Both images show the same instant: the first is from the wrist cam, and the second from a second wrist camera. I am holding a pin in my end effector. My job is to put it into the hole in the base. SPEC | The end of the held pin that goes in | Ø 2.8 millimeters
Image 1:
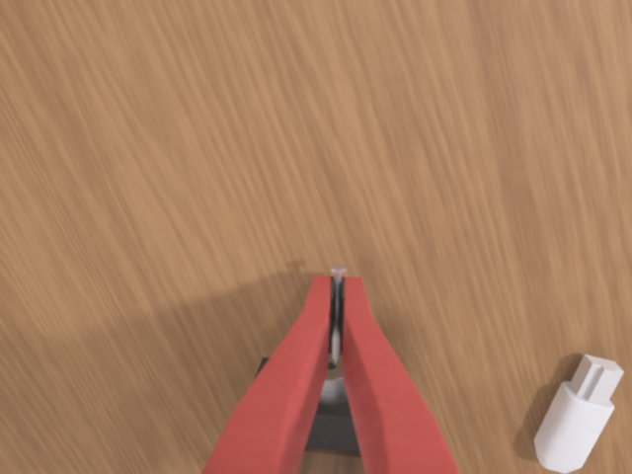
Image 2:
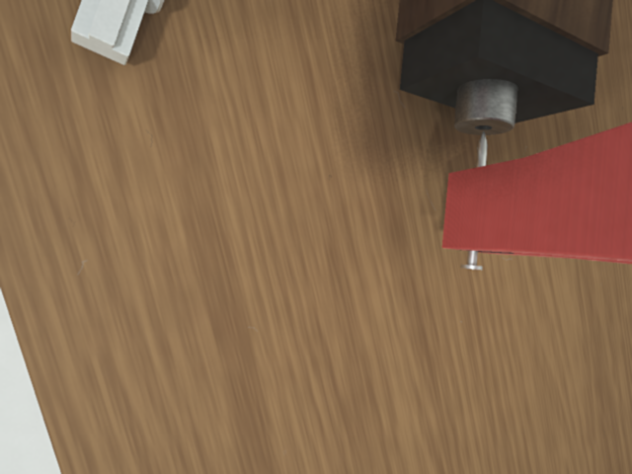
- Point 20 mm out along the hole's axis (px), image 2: (477, 193)
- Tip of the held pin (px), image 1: (334, 365)
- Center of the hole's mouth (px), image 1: (330, 365)
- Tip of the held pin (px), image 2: (483, 131)
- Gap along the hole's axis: 2.0 mm
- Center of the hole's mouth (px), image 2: (483, 127)
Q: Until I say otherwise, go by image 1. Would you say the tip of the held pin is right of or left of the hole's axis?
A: Right
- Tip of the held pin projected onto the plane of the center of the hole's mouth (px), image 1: (334, 369)
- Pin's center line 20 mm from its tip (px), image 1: (336, 318)
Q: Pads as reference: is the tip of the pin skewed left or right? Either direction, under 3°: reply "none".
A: none
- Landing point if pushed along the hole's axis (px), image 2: (484, 124)
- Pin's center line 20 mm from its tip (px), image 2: (477, 199)
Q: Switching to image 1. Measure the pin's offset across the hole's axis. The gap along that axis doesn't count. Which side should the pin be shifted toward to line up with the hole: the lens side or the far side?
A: the far side
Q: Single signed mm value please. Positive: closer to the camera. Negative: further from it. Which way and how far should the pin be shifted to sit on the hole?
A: -2.2
